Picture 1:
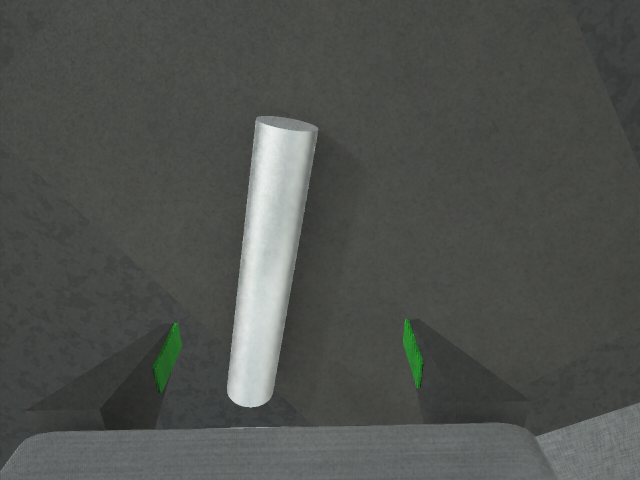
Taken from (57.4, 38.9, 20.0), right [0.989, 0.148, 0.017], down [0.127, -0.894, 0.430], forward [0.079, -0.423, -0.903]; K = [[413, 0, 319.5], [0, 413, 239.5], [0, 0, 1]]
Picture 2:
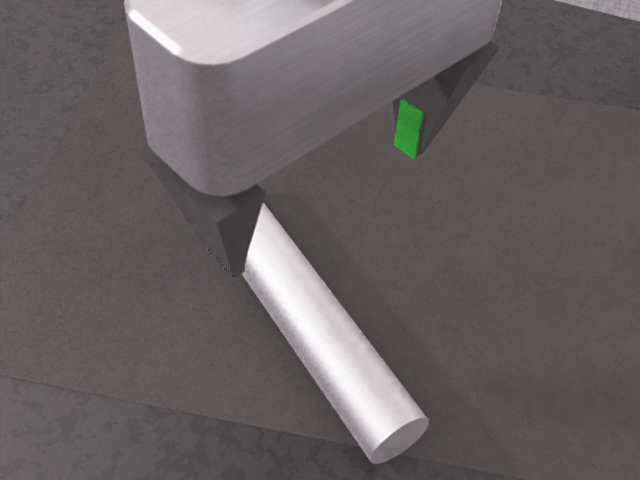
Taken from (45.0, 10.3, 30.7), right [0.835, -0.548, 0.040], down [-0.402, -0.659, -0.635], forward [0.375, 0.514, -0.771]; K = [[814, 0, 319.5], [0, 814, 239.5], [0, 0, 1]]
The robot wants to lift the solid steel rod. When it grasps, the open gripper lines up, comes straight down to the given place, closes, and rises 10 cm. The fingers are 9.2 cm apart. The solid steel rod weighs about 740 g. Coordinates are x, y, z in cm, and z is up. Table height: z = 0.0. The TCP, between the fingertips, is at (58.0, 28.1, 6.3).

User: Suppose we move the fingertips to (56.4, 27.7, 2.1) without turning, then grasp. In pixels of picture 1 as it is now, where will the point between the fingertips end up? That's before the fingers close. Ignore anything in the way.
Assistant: (263, 282)

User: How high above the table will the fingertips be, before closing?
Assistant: 2.1 cm

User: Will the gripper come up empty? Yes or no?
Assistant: Yes

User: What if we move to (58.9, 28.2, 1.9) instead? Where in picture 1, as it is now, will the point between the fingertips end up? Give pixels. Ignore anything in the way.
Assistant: (312, 278)

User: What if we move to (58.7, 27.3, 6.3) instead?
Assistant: (304, 350)

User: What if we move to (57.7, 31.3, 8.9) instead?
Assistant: (289, 304)
